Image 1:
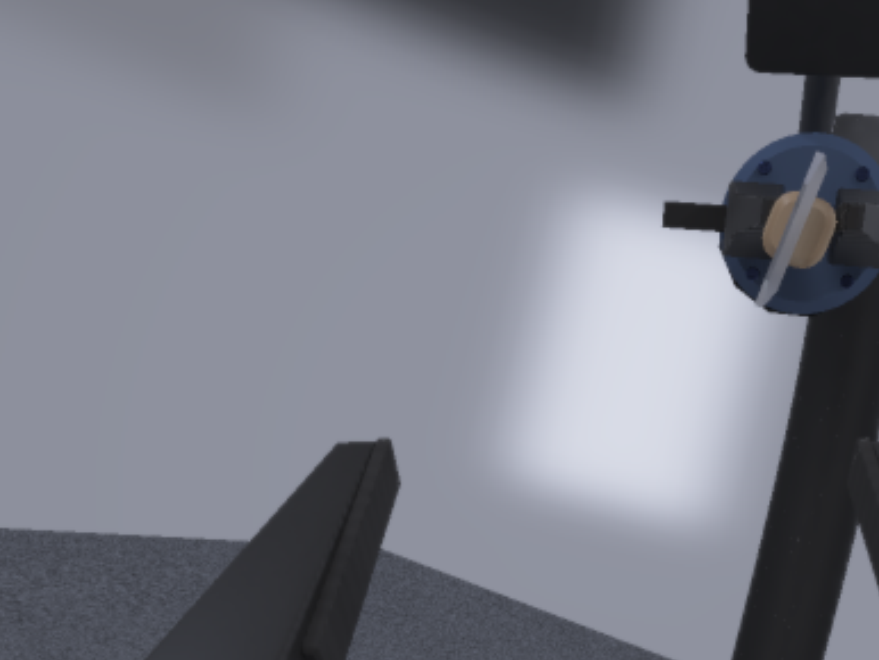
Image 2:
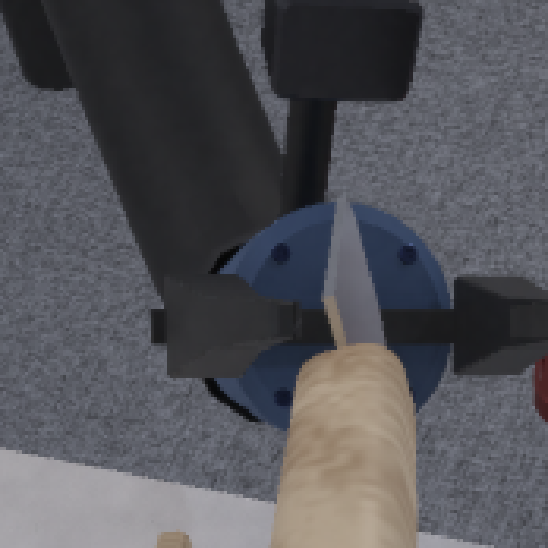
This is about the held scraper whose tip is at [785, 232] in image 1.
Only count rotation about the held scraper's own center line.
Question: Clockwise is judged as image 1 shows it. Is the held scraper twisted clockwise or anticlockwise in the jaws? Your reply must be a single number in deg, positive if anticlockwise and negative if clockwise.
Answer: -16
